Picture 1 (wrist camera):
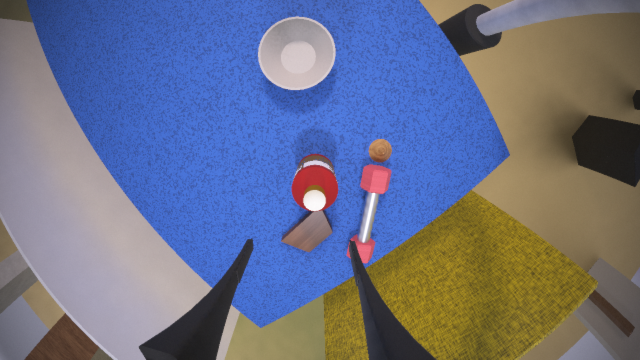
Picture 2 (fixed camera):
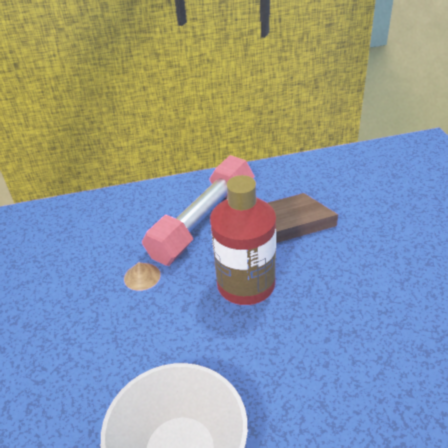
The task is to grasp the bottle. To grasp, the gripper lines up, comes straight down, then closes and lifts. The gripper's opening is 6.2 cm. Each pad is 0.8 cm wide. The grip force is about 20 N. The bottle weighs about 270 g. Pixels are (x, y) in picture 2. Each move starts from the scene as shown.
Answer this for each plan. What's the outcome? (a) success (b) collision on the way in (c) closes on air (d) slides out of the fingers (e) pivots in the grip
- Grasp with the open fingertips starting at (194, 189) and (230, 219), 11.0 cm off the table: b
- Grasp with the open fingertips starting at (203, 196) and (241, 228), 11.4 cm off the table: c
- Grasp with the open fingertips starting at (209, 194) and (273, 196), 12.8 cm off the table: a
